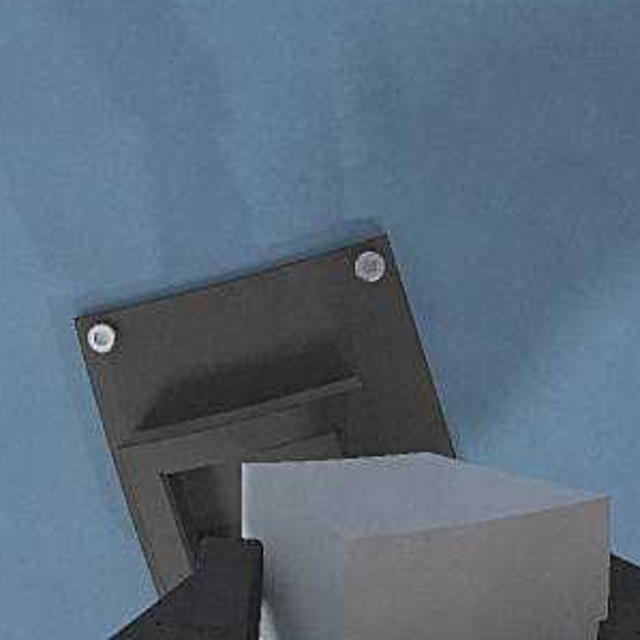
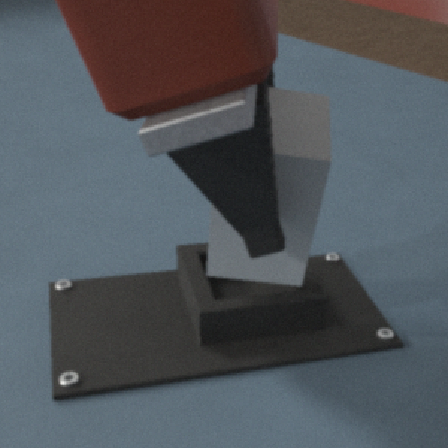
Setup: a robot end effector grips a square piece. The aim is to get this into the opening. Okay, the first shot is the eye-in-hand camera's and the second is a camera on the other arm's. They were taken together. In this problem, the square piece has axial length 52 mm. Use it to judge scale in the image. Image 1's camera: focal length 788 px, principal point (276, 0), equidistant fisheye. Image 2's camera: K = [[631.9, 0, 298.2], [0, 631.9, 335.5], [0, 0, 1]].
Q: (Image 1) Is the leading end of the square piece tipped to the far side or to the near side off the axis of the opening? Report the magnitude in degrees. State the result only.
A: 4° to the far side

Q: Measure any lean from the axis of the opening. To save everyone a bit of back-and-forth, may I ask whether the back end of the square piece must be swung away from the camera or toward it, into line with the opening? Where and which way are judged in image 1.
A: Away

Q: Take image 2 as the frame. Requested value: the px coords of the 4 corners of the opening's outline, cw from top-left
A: (198, 252), (277, 245), (302, 288), (215, 298)

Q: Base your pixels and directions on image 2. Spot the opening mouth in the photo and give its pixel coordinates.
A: (248, 269)

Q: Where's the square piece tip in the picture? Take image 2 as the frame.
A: (256, 247)

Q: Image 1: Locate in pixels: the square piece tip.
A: (337, 548)

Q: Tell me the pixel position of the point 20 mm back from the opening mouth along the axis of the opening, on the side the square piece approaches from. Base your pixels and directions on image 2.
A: (250, 222)

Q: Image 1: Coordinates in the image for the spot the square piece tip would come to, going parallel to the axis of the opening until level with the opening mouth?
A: (333, 520)

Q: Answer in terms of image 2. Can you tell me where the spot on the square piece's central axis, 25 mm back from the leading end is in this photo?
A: (264, 191)

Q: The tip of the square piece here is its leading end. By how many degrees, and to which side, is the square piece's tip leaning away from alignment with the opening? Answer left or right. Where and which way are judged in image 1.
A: 15 degrees, left

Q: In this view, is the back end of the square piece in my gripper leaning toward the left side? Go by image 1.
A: No

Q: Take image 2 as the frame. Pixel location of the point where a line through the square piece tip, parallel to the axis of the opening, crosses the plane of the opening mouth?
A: (255, 285)

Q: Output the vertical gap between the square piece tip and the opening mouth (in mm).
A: 16

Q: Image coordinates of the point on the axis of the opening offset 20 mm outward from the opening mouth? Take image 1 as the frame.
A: (271, 569)

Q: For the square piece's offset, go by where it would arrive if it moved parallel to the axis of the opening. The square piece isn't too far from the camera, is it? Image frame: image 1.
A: No, it isn't.

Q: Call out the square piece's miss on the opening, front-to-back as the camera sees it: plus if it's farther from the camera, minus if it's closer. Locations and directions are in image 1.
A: -2 mm

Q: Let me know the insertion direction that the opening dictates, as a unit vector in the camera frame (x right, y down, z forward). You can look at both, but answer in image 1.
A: [0.03, 0.34, 0.94]

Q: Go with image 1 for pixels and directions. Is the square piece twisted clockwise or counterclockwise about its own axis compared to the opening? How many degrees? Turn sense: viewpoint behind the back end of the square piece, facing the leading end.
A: 17° clockwise

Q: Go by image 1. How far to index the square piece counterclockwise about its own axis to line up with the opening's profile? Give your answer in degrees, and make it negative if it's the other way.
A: 17

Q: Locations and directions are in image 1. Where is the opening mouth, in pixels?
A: (274, 533)
